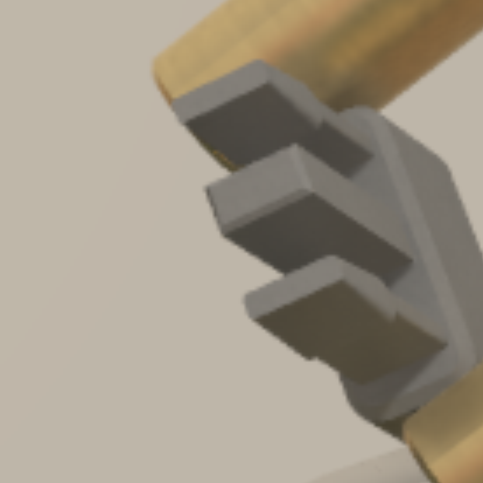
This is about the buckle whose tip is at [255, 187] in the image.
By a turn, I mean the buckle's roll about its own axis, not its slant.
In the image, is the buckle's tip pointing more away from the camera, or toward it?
toward

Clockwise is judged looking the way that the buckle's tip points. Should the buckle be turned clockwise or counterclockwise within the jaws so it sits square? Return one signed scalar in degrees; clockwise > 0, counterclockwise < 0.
14

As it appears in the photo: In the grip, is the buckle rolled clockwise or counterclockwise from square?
clockwise
